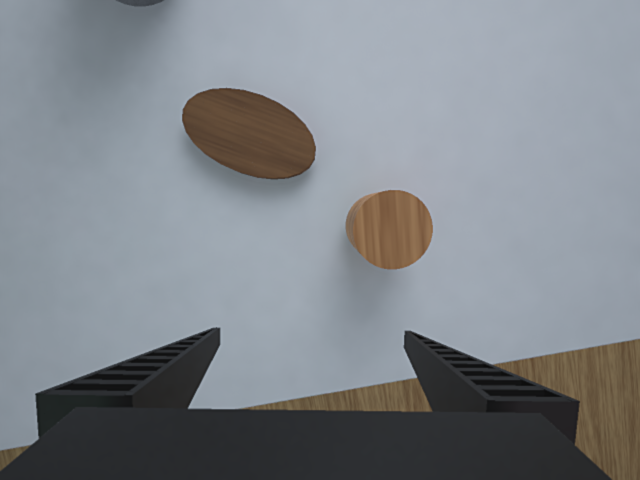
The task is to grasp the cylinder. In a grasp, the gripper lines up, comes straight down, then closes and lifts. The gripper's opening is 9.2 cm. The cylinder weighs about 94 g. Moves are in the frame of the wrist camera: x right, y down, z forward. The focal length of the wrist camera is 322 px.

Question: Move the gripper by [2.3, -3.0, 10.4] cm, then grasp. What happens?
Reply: A finger hits the cylinder on the way in.
